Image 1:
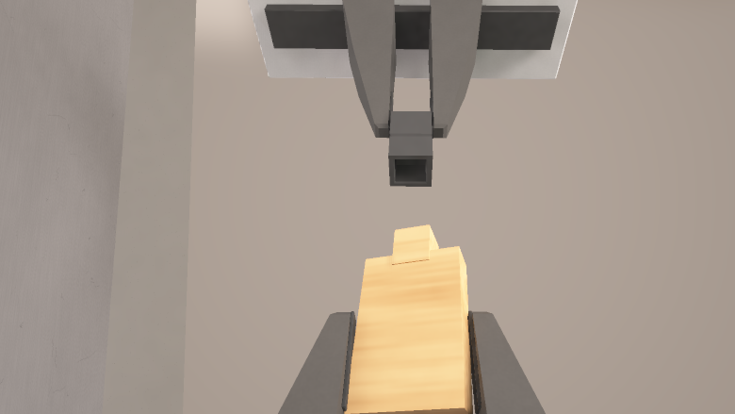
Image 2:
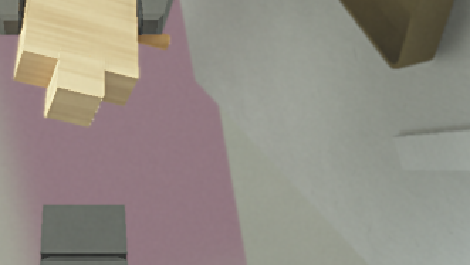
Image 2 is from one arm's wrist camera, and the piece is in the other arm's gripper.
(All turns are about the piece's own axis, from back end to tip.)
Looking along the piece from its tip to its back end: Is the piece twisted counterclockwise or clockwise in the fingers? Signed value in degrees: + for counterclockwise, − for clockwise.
-17

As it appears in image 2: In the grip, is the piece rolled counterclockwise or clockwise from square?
clockwise

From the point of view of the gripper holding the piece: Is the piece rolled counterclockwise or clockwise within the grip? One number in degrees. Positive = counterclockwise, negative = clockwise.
+17

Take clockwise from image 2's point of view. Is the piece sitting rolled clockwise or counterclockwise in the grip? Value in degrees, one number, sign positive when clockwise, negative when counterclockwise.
+17
